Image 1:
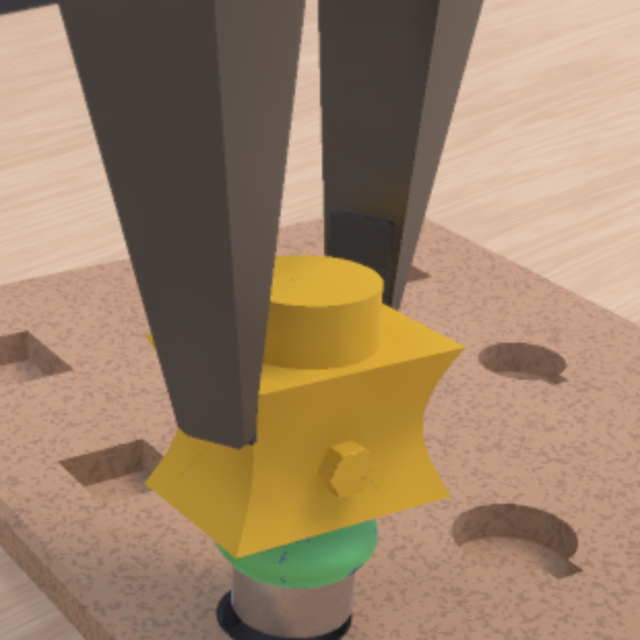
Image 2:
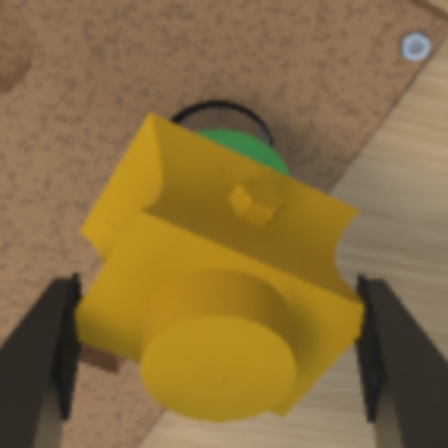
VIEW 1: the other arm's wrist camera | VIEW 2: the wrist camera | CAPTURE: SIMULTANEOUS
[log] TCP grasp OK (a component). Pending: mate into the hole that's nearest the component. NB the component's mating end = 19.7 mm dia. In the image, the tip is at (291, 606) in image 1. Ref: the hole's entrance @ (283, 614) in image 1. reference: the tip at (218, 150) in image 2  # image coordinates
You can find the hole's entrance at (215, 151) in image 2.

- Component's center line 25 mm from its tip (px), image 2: (218, 234)

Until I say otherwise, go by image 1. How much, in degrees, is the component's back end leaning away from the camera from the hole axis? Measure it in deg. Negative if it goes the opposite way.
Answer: 2.9

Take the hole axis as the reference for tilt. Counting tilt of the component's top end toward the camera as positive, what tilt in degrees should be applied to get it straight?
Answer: 2.9°
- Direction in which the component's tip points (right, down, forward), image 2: [0.02, -0.63, 0.77]

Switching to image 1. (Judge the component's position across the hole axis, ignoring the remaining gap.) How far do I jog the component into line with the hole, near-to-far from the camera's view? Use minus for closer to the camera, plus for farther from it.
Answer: +1 mm
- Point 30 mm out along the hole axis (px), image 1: (291, 453)
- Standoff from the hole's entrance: 2 mm
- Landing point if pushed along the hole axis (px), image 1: (291, 618)
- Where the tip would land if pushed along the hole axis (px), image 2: (218, 143)
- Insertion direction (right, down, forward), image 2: [-0.03, -0.61, 0.79]

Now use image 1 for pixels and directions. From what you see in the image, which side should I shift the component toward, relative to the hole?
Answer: The left

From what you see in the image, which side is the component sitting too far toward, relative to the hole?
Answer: The right

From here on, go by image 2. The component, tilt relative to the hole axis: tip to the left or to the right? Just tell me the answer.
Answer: Right
